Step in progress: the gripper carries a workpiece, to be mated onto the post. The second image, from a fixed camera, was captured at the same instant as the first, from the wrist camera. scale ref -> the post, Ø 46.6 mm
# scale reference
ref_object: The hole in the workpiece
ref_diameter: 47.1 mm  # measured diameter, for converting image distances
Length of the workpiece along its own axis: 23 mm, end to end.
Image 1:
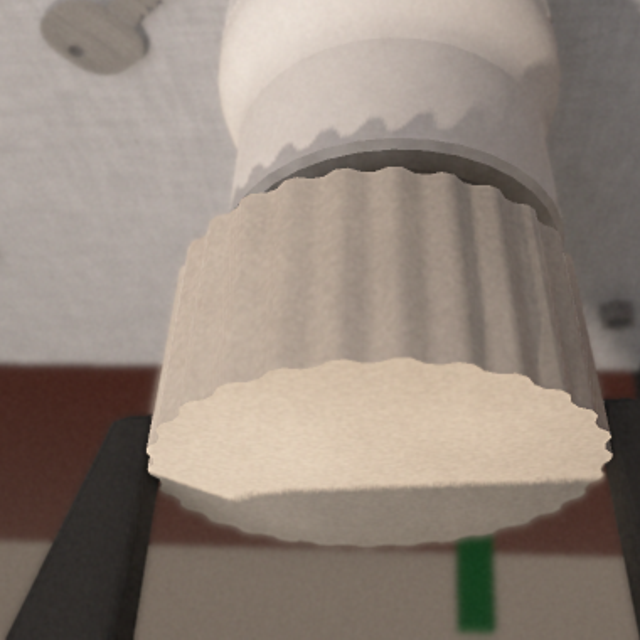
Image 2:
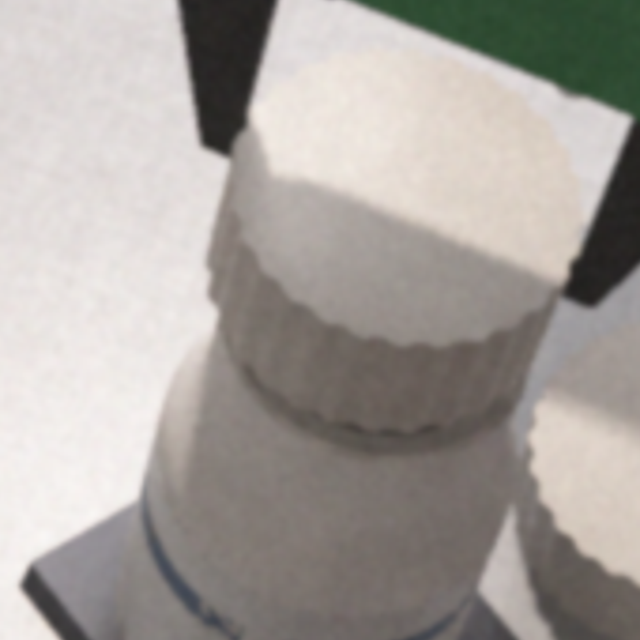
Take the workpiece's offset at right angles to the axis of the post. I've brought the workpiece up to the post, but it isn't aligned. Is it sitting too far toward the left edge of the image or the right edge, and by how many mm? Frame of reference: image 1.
The left edge, 2 mm
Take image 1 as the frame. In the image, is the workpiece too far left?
Yes
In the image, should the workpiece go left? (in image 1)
No
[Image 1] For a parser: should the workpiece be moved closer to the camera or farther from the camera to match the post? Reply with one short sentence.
It should be moved farther from the camera.
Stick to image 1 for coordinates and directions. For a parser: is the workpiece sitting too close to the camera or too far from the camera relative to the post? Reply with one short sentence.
It is too close to the camera.
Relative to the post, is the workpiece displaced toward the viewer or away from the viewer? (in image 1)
Toward the viewer
